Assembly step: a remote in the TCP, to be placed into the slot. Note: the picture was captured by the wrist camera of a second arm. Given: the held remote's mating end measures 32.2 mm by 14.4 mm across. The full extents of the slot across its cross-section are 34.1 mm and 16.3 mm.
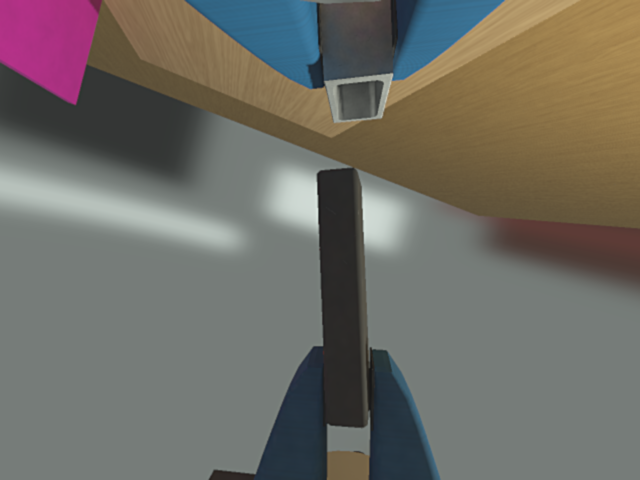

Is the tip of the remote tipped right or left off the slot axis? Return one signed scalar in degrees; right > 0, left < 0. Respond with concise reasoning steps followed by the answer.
Tip at (341, 178)
50 mm back along its center line: (346, 305)
If it were straight, that would be at (347, 302)
The difference has a component of 1.0 px left
At about 2.52 px/mm, that's 1.0 / 2.52 = 0.4 mm
Its tail end leans asin(0.4 / 50) = 0° that way
Answer: 0
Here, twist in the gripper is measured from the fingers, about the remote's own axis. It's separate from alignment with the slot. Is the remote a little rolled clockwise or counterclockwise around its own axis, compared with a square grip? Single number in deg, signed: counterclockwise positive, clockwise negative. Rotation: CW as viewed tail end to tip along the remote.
4
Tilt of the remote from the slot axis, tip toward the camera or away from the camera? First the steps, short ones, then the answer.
If it were straight, the remote would be seen about 82° from end-on
It's seen about 77° from end-on
Its tail end leans 82 - 77 = 5° toward the camera, so its tip points away from the camera
Answer: Away
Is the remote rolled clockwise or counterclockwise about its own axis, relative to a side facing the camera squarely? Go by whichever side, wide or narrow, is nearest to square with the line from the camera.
Counterclockwise
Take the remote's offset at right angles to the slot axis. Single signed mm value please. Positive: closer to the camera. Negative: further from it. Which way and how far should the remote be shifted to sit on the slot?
6.4
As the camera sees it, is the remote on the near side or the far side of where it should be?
the far side
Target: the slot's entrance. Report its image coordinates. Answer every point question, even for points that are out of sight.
(357, 103)
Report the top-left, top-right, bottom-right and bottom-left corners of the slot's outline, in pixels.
(332, 85), (384, 79), (376, 117), (338, 121)
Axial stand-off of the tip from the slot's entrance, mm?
25.7 mm
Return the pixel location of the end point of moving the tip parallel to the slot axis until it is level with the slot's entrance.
(337, 111)
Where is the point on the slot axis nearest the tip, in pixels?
(361, 174)
